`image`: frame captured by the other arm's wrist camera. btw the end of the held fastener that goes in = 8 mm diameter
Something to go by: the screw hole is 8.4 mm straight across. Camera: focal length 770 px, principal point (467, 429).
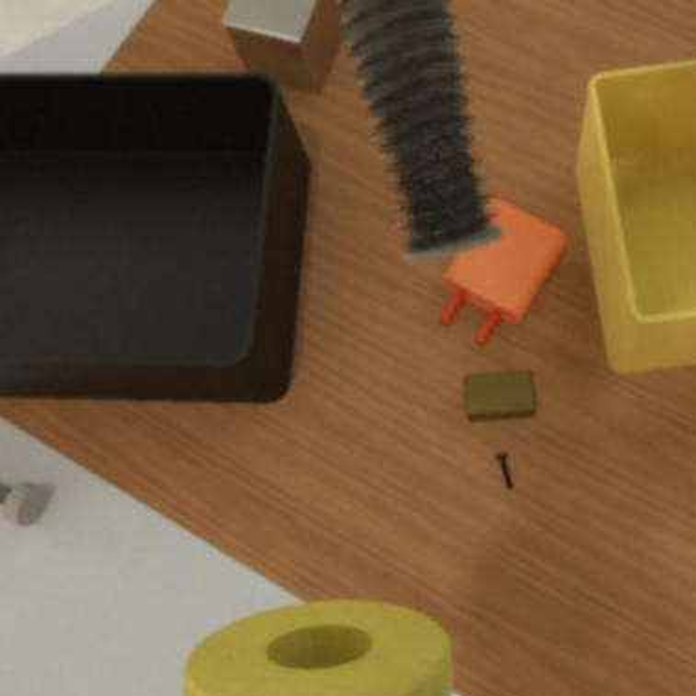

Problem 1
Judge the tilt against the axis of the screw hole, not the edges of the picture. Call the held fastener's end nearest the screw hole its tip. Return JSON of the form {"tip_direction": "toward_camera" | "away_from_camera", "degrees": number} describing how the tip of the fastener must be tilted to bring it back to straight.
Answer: {"tip_direction": "toward_camera", "degrees": 9}

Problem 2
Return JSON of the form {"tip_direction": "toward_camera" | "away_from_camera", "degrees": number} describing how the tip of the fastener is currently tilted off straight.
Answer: {"tip_direction": "away_from_camera", "degrees": 9}

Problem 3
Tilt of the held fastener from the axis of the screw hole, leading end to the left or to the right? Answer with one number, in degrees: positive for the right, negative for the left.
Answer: 14

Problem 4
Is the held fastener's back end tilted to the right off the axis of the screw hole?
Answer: no

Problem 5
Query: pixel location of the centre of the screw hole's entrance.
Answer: (320, 645)

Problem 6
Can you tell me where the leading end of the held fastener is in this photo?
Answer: (454, 249)

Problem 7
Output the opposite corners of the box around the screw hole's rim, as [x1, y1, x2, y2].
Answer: [265, 624, 373, 669]

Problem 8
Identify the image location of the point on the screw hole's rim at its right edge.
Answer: (373, 642)

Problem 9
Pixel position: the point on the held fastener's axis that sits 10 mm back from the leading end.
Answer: (419, 106)

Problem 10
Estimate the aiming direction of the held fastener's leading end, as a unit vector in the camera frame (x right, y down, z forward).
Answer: [0.24, 0.92, 0.31]

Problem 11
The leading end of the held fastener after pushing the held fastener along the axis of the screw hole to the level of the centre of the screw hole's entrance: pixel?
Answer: (461, 640)
